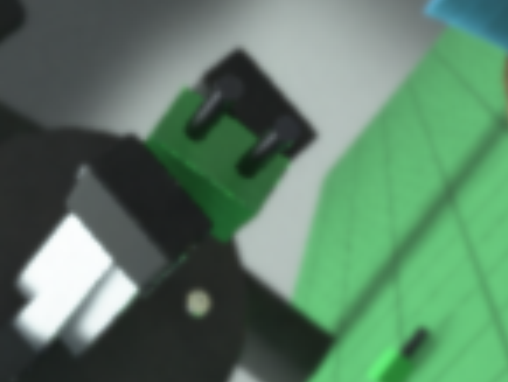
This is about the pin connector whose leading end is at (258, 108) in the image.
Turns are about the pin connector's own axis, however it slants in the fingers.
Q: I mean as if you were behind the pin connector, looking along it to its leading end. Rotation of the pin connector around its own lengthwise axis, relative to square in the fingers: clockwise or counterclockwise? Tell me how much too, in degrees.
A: Clockwise, 14 degrees

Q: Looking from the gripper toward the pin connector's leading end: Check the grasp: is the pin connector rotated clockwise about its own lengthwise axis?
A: Yes

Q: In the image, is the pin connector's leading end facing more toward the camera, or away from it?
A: Toward

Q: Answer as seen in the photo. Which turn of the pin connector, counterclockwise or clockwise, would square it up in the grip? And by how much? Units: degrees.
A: Clockwise, 14 degrees

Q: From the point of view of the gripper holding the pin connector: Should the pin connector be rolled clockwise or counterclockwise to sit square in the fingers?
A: Counterclockwise
